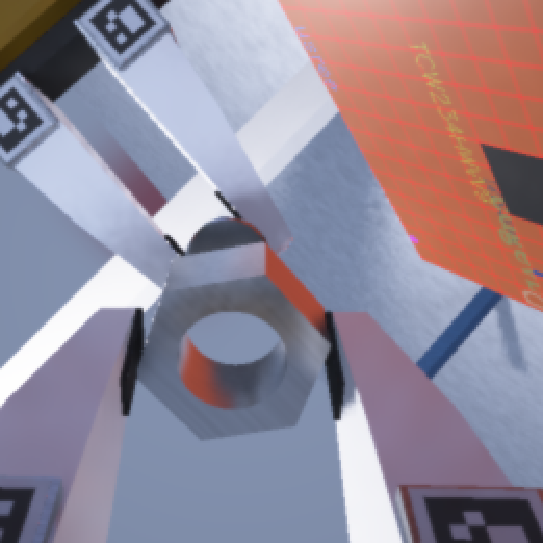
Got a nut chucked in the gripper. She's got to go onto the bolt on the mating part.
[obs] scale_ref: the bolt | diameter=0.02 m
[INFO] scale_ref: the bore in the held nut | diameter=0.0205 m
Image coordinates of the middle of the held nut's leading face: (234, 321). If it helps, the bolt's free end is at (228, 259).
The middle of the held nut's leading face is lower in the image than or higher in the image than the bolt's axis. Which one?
lower
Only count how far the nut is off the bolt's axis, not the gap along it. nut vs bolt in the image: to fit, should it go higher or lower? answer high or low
high
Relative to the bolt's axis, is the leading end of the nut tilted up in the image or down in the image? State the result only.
up
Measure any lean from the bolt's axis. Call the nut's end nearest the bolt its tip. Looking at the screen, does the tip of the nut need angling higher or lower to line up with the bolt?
Lower
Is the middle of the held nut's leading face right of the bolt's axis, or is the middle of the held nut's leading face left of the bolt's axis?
right
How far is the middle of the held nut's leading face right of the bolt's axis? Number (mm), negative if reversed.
+1.4
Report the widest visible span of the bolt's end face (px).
80
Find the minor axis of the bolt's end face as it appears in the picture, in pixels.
79
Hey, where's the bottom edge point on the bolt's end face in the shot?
(228, 299)
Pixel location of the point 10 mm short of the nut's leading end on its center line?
(233, 343)
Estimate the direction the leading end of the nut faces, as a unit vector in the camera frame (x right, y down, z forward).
[0.03, -0.37, 0.93]
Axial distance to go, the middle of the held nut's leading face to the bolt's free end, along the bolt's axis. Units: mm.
Hard to tell when looking along the axis: roughly 12 to 30 mm. A look from the side would help.
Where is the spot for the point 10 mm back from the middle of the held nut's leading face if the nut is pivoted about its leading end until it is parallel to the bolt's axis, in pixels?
(234, 326)
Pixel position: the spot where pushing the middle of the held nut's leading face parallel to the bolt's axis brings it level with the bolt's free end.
(234, 314)
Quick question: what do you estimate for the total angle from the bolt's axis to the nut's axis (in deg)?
21
